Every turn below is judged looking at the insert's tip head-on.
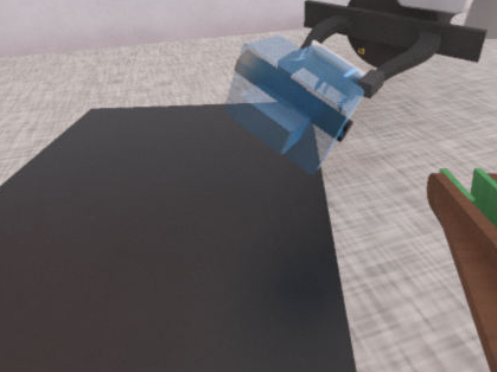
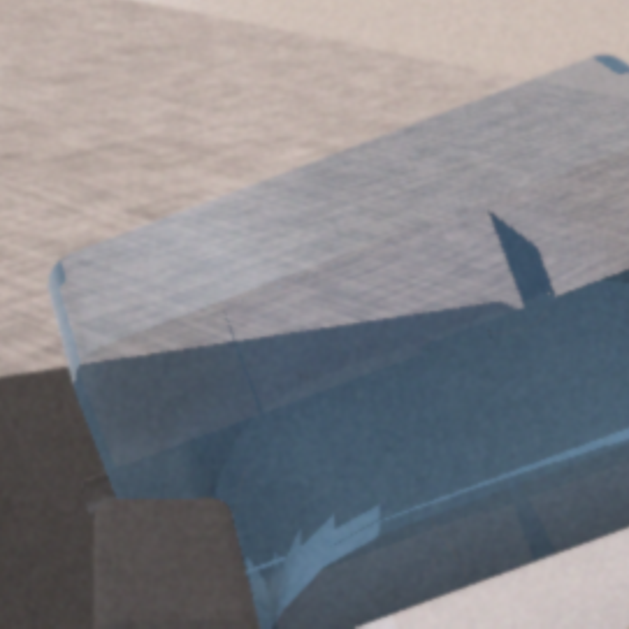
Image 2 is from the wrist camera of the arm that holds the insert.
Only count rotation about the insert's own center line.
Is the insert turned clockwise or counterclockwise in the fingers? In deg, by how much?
20° clockwise
